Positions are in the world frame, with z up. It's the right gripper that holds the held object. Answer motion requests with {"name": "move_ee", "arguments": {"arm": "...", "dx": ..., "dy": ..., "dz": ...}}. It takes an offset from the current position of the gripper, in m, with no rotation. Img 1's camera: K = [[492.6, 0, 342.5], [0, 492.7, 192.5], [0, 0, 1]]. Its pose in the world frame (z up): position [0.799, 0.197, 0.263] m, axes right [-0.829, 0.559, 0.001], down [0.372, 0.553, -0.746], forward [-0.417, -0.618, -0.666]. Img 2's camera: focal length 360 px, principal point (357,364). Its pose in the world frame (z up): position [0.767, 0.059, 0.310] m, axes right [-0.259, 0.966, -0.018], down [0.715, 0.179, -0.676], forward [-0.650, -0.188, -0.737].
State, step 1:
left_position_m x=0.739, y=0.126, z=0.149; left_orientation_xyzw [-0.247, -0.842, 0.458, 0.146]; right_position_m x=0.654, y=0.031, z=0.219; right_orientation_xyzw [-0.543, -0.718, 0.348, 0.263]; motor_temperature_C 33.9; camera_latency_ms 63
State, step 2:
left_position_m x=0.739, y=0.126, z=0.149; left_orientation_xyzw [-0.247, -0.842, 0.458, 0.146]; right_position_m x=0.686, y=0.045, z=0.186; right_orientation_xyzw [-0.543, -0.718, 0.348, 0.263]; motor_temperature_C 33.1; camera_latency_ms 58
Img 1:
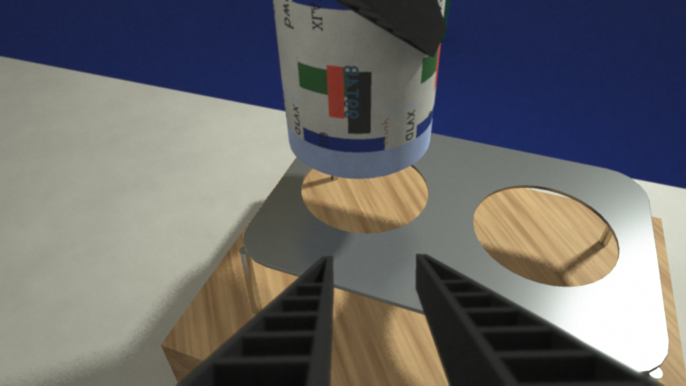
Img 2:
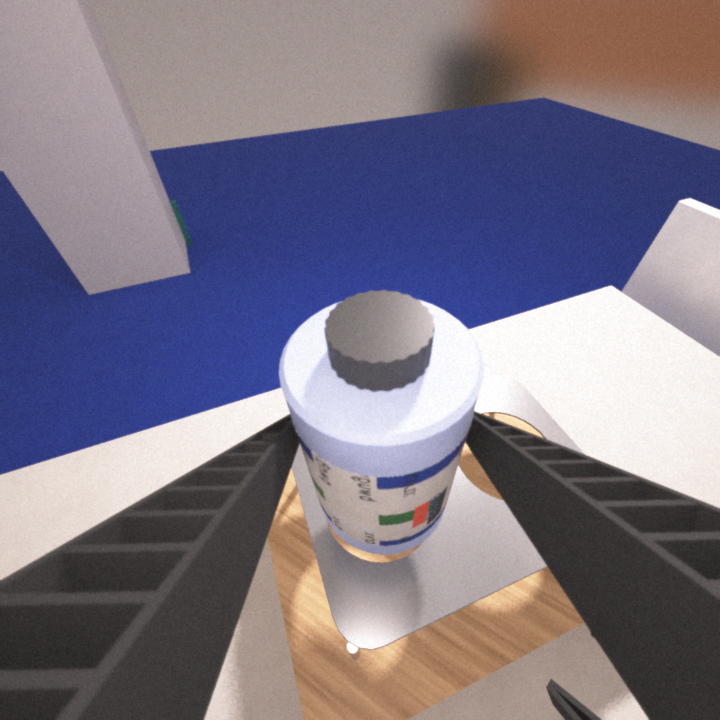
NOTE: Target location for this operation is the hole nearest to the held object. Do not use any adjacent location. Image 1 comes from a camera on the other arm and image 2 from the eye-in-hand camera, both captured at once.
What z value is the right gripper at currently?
0.186 m
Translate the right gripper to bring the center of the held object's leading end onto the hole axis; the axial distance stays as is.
{"name": "move_ee", "arguments": {"arm": "right", "dx": -0.006, "dy": -0.002, "dz": 0.000}}
